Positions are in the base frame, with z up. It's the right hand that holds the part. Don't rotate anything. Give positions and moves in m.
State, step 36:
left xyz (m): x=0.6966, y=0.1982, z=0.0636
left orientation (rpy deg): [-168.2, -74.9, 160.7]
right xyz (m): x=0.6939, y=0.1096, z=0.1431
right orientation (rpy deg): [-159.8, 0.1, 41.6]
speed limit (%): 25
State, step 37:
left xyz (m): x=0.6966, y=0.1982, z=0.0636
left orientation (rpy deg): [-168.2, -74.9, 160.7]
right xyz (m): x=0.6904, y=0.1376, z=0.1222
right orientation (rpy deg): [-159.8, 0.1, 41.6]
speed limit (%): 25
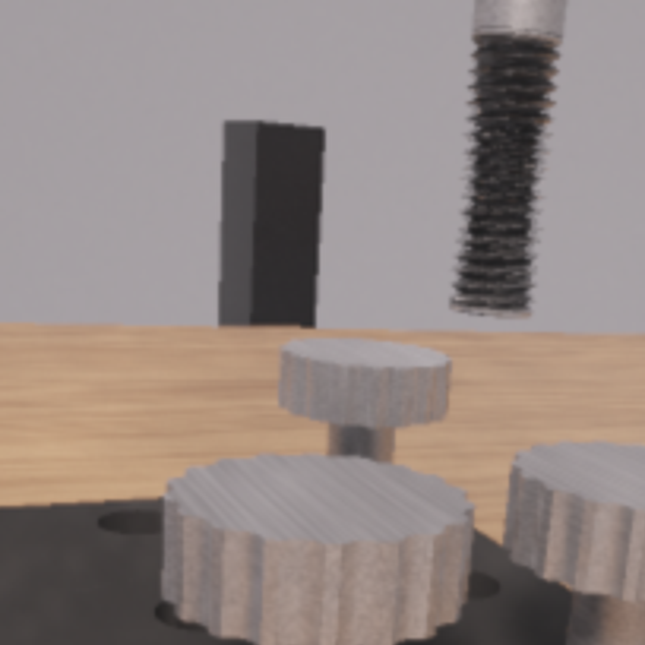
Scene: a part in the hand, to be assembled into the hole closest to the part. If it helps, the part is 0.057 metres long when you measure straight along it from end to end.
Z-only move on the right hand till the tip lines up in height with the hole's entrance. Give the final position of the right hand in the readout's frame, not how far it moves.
x=0.6904, y=0.1376, z=0.0892

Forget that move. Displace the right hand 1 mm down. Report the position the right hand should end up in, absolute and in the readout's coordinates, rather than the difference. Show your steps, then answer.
Now at x=0.6904, y=0.1376, z=0.1222
Move by x=0.0000, y=0.0000, z=-0.0010
x: 0.6904 + 0.0000 = 0.6904
y: 0.1376 + 0.0000 = 0.1376
z: 0.1222 - 0.0010 = 0.1212
Final answer: x=0.6904, y=0.1376, z=0.1212

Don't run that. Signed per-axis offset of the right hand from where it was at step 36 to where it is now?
x=-0.0035, y=0.0280, z=-0.0209
